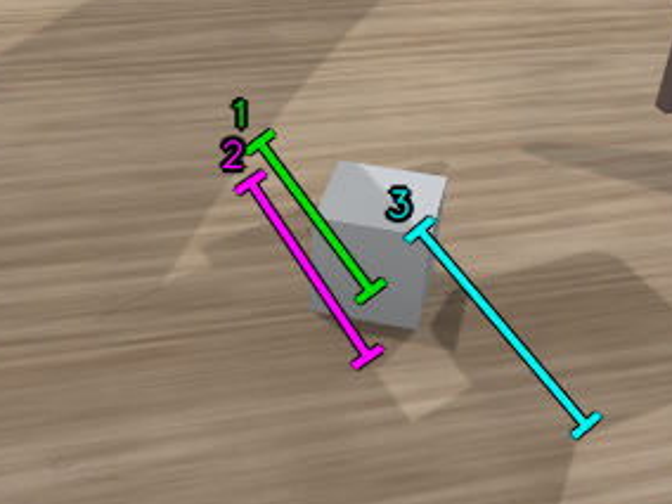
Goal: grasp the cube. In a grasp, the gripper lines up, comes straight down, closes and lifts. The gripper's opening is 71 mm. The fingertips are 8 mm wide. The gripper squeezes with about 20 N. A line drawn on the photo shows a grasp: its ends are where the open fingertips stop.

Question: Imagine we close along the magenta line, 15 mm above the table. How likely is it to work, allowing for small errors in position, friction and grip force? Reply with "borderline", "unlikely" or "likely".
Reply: unlikely
